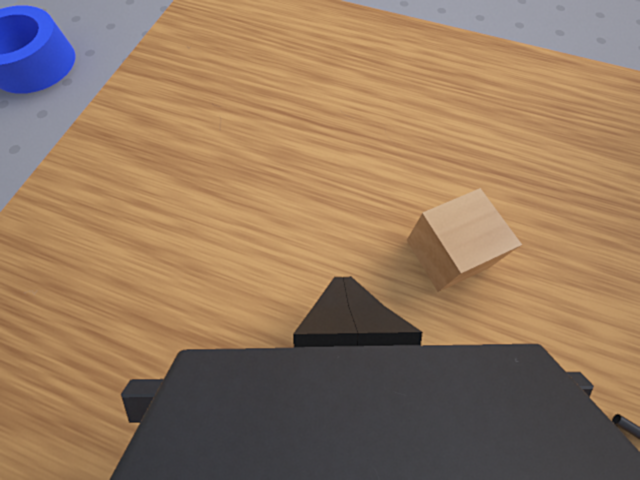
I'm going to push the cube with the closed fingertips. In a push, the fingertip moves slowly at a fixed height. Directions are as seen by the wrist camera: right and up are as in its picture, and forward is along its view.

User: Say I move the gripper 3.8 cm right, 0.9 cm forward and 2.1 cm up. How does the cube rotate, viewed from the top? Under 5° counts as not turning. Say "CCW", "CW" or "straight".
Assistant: CW
